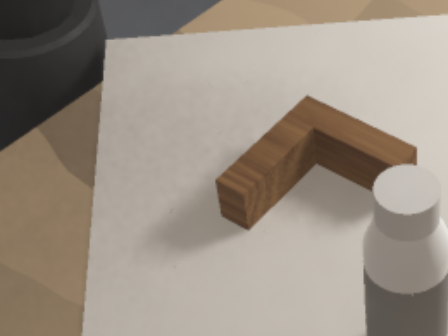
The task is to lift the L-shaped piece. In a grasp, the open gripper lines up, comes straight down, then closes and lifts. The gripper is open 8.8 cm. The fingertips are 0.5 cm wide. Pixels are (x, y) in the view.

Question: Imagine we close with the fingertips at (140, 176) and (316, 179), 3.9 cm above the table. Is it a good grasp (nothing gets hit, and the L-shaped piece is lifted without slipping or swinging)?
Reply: No.
